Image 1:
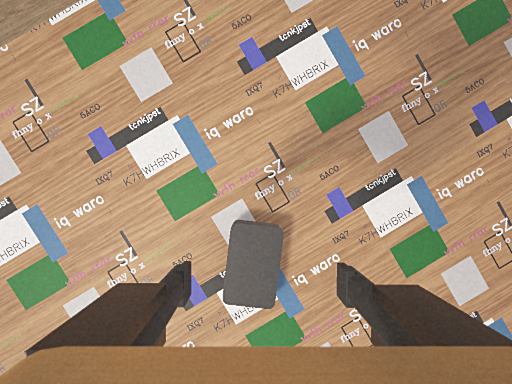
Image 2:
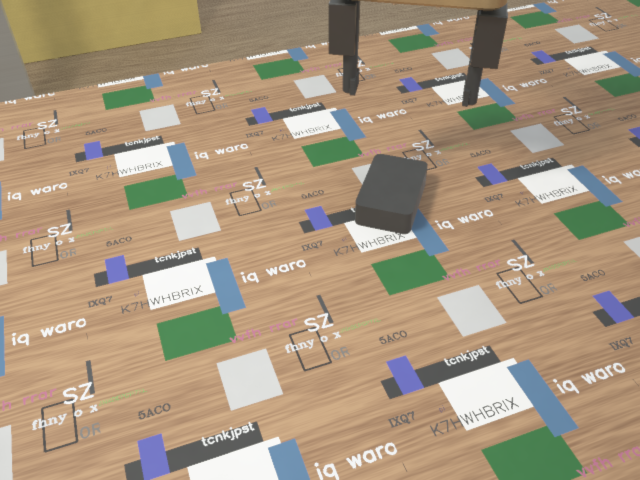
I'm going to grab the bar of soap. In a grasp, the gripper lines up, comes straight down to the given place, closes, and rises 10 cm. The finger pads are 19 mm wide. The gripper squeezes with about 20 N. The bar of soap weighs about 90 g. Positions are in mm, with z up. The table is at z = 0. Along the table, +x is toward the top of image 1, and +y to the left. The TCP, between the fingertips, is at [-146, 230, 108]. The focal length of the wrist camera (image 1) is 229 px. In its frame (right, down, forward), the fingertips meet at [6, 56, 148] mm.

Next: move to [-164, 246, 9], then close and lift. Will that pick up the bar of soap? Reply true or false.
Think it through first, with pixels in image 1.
Open fingertips: [200, 257] and [287, 258]
Their height above the table: 9 mm
Way in: clear.
The fingers overlap it by 16 mm from their tips.
Width at the pads: 54 mm
Once gripped, the pads press on it head-on.
Weight: about 90 g
Center of mass: [252, 262], 4 mm horizontally from the middle of where it's gripped
The pads can hold that.
Answer: true
